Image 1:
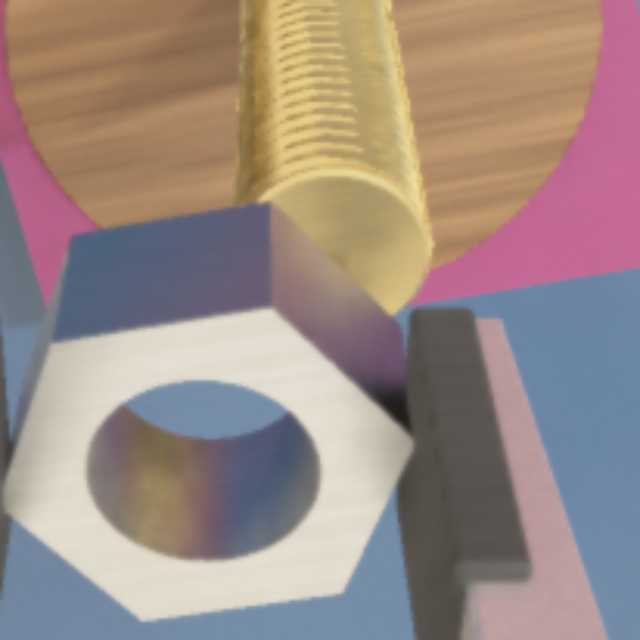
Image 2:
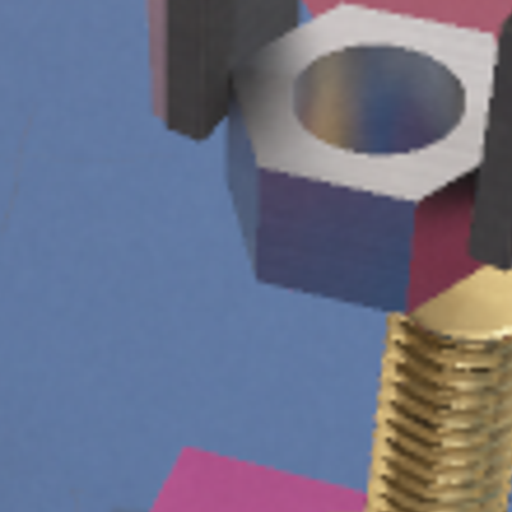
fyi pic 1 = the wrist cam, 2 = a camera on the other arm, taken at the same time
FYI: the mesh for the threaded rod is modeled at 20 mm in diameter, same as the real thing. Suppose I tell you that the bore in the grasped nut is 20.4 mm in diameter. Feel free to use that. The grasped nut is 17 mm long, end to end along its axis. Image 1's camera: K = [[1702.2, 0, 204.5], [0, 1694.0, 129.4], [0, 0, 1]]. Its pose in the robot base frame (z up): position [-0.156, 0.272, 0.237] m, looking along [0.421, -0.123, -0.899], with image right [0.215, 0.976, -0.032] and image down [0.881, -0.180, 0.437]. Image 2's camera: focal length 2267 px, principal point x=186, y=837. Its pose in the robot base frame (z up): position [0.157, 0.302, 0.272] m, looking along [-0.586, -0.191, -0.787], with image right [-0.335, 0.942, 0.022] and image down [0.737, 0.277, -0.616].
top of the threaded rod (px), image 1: x=333, y=257
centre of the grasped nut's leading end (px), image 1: x=208, y=355
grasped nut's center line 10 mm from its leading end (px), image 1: x=205, y=422
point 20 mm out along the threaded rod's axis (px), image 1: x=341, y=371
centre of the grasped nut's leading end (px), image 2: x=369, y=215
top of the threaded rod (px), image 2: x=469, y=285
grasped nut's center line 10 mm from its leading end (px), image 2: x=374, y=148
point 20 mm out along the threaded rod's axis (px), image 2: x=489, y=148
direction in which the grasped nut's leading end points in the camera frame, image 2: [0.01, 0.57, 0.82]
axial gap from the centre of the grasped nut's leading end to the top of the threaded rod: 9 mm
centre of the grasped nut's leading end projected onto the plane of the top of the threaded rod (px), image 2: x=363, y=276
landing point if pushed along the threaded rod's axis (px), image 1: x=211, y=304
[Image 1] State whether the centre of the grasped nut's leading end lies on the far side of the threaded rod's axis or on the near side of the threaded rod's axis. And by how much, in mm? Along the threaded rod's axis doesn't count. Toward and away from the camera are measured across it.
far side, 5 mm
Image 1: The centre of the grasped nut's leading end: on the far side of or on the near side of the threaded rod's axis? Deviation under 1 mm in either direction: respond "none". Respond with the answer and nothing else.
far side
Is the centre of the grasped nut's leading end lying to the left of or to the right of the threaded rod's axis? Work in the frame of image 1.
left
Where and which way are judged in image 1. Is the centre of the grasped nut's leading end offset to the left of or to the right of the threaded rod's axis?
left
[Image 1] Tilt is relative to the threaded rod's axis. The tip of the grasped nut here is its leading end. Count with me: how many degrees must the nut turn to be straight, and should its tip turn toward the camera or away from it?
3 degrees, away from the camera.
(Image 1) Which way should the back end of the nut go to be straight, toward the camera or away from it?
Toward the camera, by 3°.
